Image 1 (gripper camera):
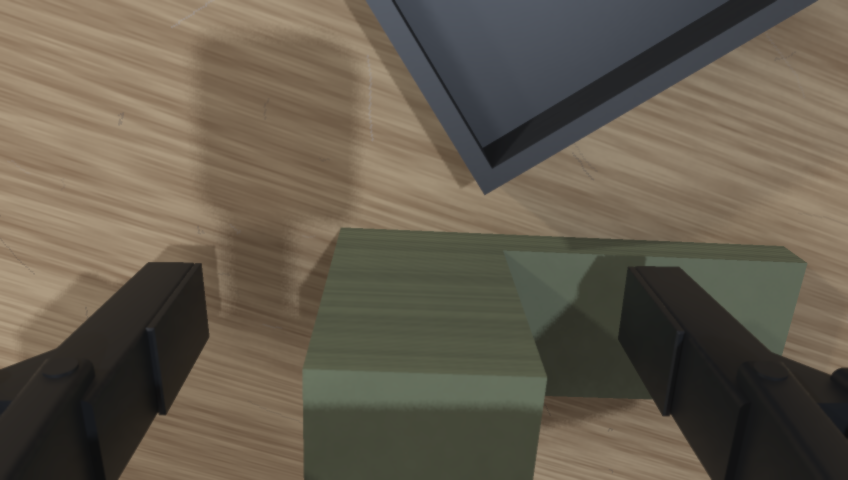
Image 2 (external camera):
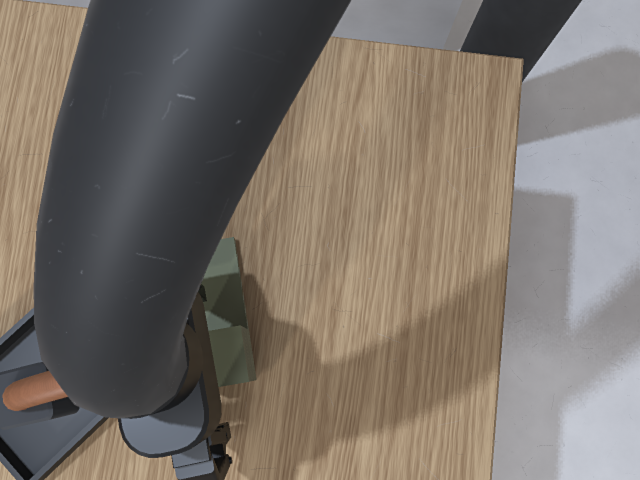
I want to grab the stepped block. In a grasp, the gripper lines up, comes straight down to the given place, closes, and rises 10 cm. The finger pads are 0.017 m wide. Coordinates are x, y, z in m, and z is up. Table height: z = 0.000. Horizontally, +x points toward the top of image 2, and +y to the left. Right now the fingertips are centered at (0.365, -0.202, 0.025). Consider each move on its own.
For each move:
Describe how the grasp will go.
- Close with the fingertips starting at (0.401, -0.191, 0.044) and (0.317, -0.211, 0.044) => It's held firmly, and lifts cleanly.
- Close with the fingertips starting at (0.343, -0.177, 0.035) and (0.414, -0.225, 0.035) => It slips out as the fingers close.
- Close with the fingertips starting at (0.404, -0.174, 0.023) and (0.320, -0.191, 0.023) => The fingers miss it, and close on air.
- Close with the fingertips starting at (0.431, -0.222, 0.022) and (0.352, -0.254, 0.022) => It slips out as the fingers close.
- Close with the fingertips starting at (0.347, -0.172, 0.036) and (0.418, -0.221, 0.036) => It slips out as the fingers close.
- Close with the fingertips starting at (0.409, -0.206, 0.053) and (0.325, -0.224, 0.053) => It's held firmly, and lifts cleanly.
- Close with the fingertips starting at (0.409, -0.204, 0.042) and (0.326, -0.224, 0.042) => It's held firmly, and lifts cleanly.
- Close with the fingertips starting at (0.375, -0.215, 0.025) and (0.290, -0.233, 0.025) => A finger hits the stepped block on the way in.
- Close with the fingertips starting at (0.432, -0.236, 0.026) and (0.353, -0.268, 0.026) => The fingers miss it, and close on air.
